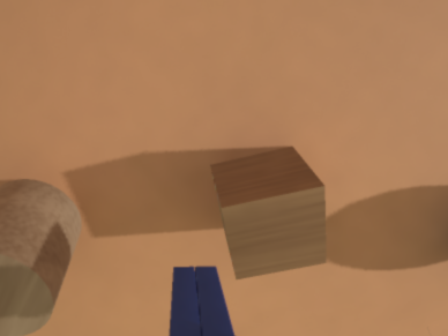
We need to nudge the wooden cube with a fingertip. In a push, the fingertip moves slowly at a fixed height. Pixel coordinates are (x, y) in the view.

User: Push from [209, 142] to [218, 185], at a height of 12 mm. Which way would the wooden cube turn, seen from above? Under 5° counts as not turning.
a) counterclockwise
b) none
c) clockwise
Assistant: a
